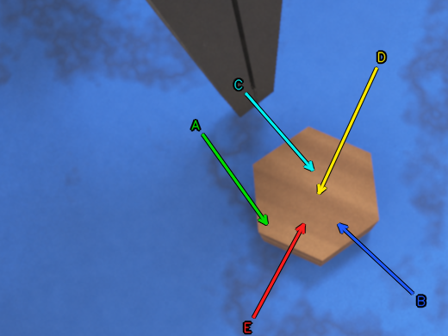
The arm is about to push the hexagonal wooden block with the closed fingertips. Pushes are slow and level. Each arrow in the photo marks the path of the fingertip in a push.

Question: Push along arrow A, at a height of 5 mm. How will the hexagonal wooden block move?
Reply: It slides, and turns counterclockwise by about 30° (seen from above).

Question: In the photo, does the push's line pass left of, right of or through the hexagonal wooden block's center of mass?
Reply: Left of it

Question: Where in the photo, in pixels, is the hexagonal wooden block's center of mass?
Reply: [314, 199]

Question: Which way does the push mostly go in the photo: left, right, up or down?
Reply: down
